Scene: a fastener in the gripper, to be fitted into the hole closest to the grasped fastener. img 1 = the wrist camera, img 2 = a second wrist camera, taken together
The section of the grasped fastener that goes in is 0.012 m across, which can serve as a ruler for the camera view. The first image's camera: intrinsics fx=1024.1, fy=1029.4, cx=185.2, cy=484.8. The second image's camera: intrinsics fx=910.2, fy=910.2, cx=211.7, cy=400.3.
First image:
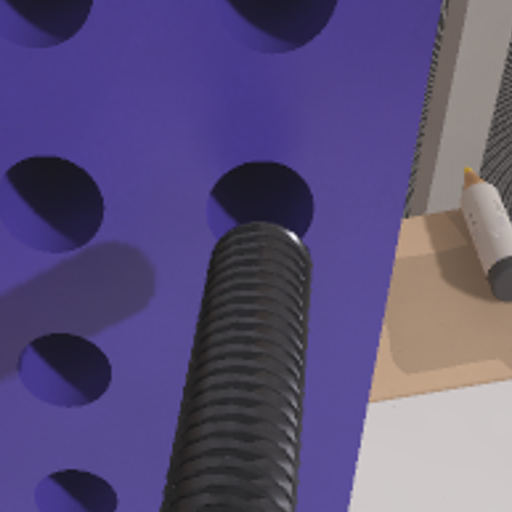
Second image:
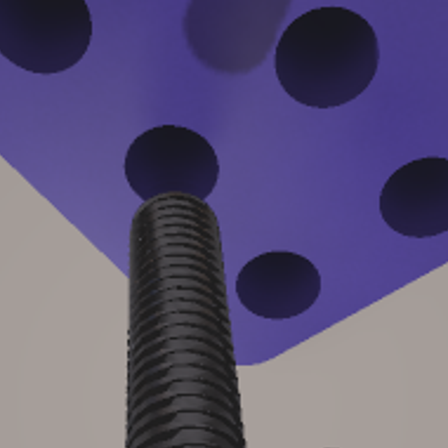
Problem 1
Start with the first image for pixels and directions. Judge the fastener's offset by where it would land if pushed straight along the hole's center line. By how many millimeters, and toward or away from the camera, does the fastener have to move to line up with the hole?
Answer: 1.3 mm away from the camera.
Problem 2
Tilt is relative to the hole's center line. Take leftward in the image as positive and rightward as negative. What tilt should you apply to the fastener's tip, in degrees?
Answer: 5.9°
